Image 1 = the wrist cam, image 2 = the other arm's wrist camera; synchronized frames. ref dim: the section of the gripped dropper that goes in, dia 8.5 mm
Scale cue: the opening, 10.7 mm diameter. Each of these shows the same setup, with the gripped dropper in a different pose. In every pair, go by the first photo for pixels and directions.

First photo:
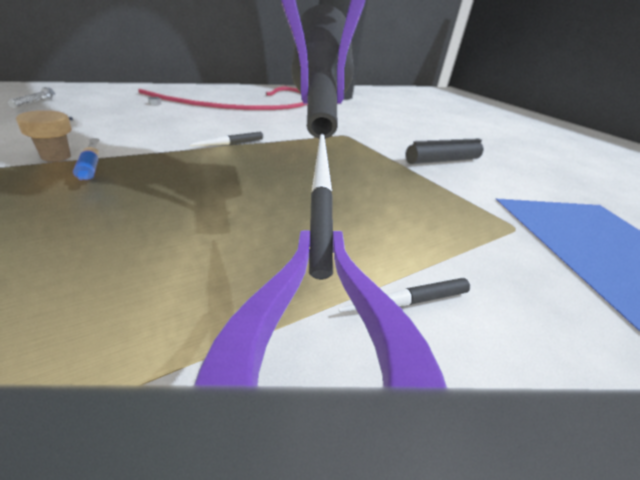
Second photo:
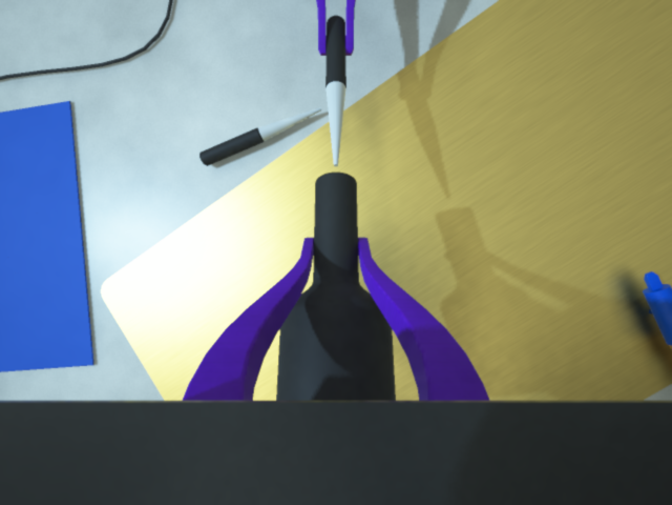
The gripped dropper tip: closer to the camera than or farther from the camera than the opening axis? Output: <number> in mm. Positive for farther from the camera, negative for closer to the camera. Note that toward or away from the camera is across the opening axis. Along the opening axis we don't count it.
0.0

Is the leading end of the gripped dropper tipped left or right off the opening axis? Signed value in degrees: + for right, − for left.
0

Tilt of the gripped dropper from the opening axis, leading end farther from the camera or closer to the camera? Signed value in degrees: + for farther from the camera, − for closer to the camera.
0

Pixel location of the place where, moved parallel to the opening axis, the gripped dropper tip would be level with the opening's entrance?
[322, 126]

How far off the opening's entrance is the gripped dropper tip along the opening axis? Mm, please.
7.8 mm

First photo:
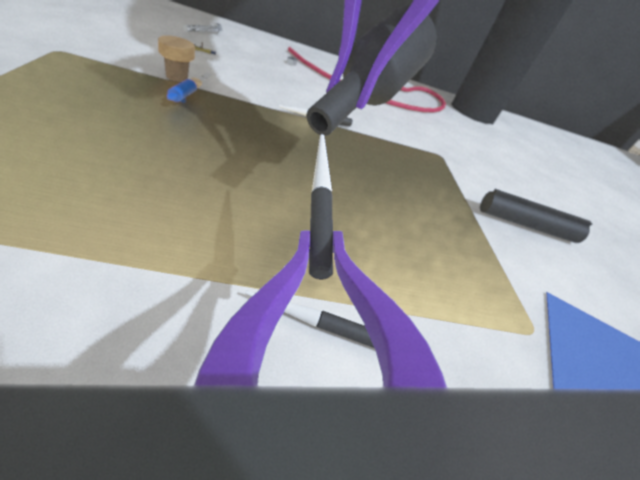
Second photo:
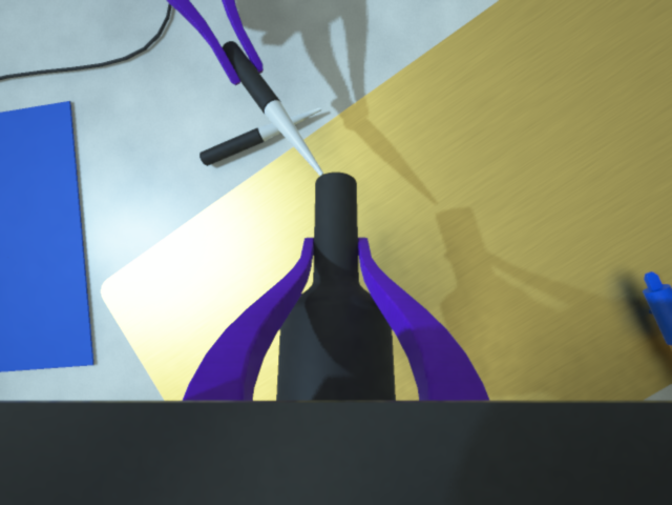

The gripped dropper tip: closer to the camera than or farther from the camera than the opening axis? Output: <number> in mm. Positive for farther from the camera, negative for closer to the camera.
-1.1

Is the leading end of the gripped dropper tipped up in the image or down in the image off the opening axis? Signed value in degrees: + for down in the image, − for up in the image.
-26

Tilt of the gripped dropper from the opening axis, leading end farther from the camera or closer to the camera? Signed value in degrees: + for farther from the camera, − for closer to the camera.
23

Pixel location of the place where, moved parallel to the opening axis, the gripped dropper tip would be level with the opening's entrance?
[327, 130]

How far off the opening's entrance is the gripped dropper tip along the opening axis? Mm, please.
5.2 mm

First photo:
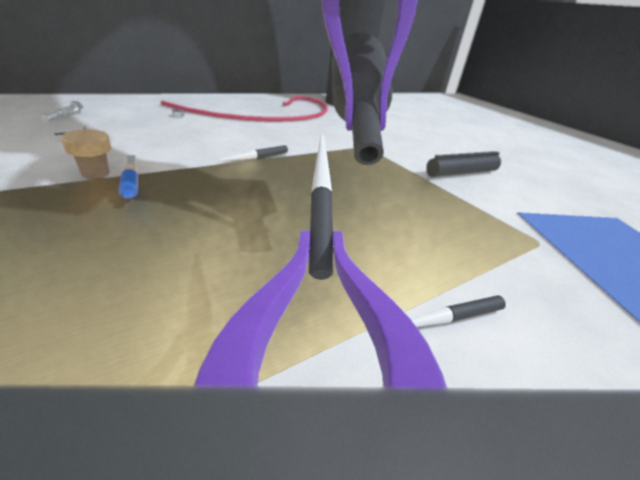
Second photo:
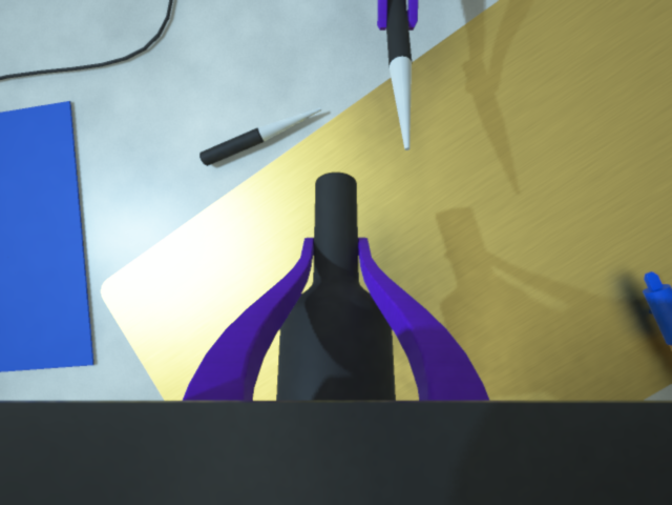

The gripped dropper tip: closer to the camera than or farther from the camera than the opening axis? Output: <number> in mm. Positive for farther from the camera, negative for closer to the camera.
-17.5

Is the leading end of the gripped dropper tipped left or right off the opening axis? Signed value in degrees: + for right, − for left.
0

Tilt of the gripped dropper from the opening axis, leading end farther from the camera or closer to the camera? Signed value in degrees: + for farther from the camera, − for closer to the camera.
0

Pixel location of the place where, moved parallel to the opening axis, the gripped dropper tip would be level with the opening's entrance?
[322, 130]

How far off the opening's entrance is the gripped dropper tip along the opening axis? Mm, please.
4.6 mm
